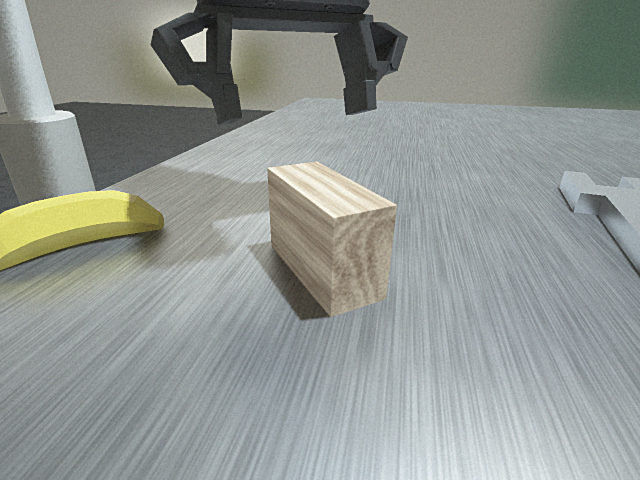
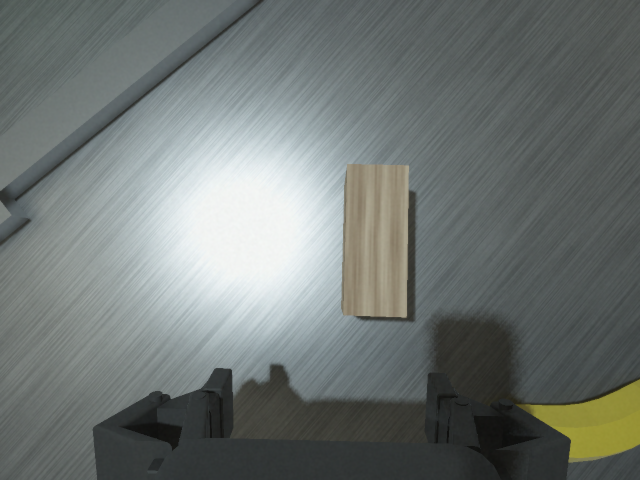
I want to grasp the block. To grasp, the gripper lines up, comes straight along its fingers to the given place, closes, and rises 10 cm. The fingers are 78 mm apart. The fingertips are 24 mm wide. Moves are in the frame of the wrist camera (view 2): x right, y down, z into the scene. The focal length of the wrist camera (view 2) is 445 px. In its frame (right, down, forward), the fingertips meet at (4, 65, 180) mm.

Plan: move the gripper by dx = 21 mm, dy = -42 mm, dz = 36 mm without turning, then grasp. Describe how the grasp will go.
It's held firmly, and lifts cleanly.
